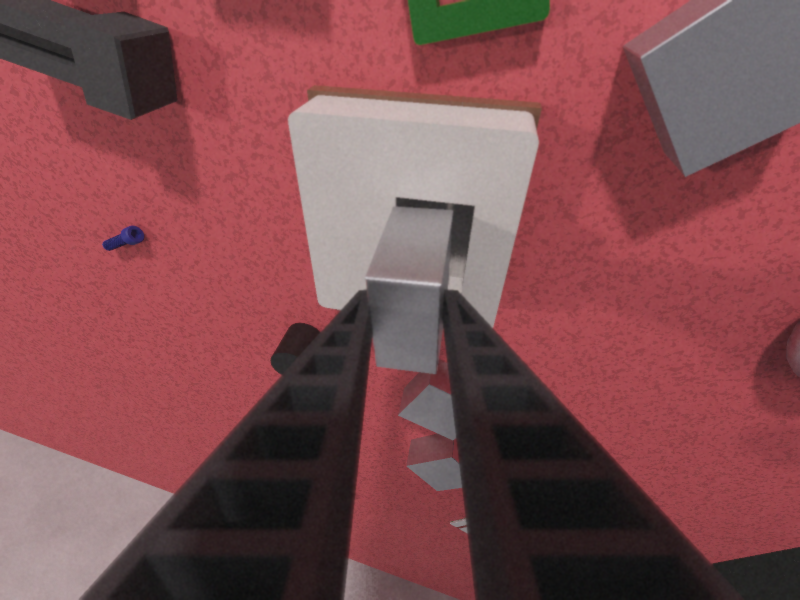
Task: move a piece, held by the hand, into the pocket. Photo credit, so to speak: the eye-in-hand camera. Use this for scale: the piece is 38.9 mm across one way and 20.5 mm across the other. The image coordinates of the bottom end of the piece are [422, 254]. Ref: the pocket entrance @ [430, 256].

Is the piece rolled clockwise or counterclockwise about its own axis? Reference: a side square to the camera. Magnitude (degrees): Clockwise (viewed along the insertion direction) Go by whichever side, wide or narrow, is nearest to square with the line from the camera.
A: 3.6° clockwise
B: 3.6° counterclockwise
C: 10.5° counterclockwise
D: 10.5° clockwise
C
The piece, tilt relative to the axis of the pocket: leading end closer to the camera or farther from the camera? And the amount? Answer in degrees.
Closer, 1.7°
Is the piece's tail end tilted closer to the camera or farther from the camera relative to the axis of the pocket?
Farther
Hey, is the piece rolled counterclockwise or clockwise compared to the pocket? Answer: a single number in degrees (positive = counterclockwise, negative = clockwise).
+2.5
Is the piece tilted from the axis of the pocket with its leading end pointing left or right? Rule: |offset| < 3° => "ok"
ok
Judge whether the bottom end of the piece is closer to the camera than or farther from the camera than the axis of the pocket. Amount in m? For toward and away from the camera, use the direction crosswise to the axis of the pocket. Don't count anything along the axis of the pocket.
Closer, 0.0008 m
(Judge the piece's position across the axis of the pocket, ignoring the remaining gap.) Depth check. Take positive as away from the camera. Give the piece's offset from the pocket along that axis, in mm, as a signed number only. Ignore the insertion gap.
-0.8
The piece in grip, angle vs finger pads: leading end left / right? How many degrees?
Right, 9.7°
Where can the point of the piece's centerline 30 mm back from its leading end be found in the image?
[409, 309]
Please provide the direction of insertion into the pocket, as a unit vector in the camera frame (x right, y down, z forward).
[0.19, -0.64, 0.75]
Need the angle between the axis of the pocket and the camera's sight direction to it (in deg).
34.9°
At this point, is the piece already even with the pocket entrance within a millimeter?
Yes
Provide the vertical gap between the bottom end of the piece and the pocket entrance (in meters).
0.0009 m
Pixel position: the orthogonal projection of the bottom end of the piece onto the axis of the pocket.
[430, 258]
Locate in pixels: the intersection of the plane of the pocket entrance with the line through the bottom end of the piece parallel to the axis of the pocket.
[422, 253]
